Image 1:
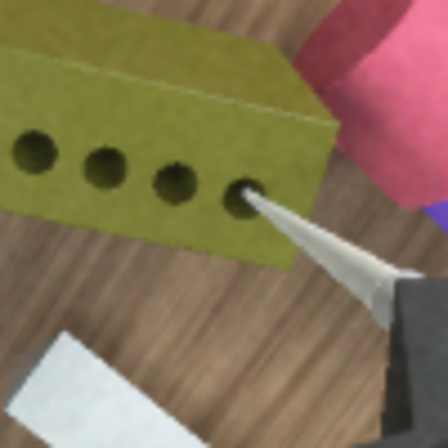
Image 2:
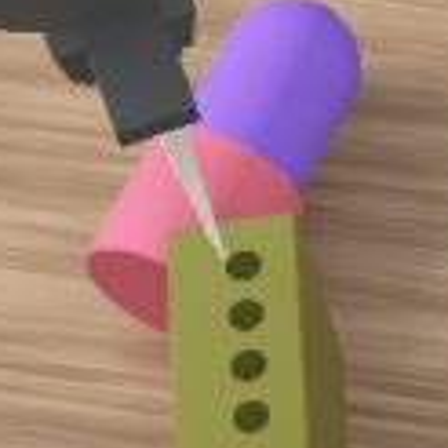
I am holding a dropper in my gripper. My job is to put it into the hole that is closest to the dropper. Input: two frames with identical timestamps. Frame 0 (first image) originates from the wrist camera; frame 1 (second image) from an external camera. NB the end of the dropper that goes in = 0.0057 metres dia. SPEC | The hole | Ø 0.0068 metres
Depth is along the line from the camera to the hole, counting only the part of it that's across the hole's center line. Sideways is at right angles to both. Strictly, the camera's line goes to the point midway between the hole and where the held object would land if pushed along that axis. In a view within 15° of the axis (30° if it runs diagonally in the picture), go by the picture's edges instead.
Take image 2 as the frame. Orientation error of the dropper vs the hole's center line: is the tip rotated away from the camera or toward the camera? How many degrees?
Toward, 15°

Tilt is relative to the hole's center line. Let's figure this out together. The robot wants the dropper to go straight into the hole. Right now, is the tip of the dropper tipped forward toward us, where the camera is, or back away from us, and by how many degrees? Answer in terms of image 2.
Forward toward us, 15 degrees.

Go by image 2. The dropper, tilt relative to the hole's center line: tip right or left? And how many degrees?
Right, 2°

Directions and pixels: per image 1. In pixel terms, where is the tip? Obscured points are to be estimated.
(247, 194)

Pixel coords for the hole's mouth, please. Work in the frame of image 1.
(244, 199)

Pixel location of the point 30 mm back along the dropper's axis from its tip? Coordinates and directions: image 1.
(348, 264)

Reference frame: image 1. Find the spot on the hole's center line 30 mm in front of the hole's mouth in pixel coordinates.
(280, 279)

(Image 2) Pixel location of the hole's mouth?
(243, 265)

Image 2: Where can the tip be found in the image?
(223, 257)

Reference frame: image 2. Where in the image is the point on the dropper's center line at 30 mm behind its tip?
(175, 142)

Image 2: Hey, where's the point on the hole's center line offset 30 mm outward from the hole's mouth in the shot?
(212, 180)

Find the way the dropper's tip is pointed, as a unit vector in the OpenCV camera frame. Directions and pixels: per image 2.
[0.17, 0.69, 0.71]

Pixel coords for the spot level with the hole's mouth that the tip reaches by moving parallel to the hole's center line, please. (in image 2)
(229, 273)

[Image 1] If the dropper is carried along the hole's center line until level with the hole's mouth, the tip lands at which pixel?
(241, 181)
